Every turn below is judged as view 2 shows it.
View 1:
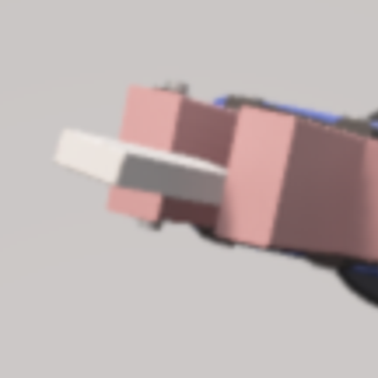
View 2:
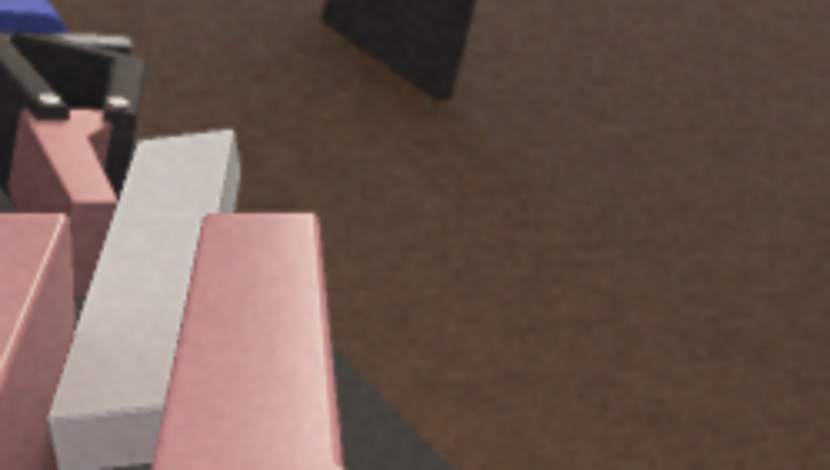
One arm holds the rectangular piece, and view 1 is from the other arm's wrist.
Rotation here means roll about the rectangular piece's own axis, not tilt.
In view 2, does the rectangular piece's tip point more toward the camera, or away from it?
Away
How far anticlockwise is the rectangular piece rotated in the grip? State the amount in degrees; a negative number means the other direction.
7.8
